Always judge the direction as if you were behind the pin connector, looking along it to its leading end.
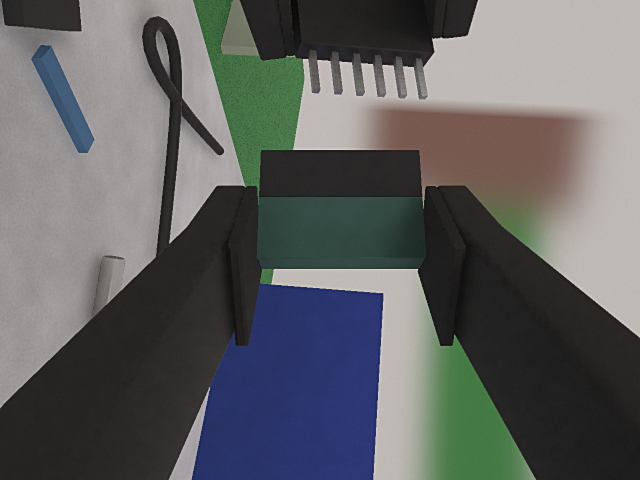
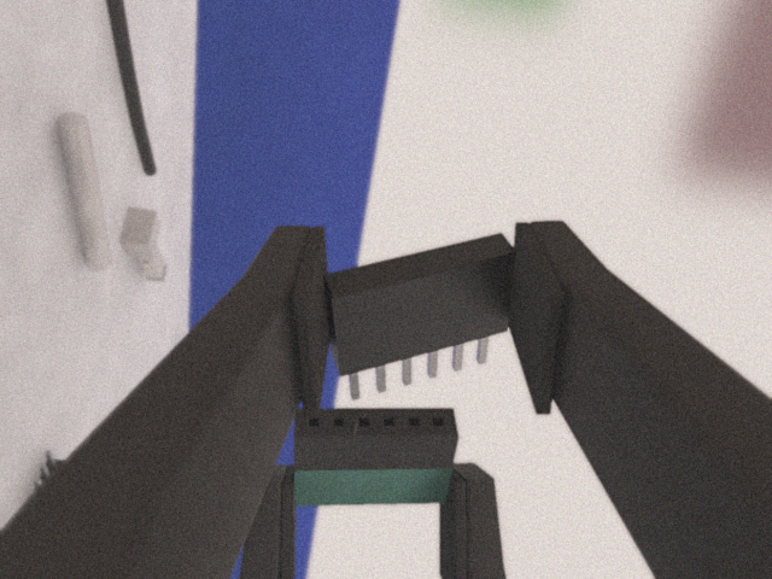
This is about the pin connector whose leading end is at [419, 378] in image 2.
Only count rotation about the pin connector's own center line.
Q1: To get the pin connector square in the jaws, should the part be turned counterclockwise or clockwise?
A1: Clockwise
